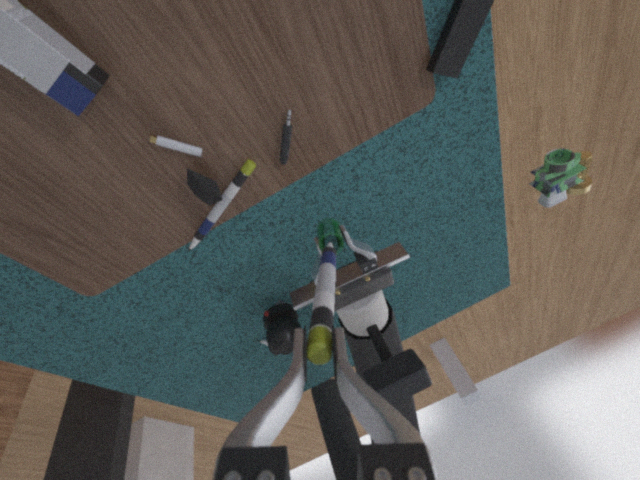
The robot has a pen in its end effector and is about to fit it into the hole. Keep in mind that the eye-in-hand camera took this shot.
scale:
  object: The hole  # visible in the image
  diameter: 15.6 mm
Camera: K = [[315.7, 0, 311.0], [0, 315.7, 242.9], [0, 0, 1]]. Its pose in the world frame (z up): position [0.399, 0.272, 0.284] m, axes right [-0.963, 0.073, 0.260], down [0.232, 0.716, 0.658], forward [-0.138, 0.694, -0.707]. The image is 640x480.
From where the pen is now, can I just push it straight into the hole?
No. Tilt the pen's tail end 5° right, pivoting on its leading end. Shift the pen 10 mm away from the camera. Then push it straight in.
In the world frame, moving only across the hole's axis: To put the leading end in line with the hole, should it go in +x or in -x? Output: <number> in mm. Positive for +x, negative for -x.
0
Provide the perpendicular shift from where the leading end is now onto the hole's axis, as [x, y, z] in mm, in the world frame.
[-0.3, 8.9, 4.1]
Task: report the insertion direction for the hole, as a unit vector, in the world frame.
[-0.21, 0.41, -0.89]
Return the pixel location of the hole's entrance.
(331, 244)
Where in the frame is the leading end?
(330, 241)
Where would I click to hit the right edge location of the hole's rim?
(340, 242)
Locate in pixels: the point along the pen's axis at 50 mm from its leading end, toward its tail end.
(327, 269)
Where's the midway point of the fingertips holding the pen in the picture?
(319, 336)
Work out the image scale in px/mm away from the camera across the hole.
1.1
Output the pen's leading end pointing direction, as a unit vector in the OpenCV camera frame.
[0.09, -0.34, 0.93]
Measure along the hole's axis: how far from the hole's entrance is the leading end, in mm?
20 mm
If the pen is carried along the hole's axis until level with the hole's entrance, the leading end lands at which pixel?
(328, 233)
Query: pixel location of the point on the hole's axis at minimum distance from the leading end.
(332, 253)
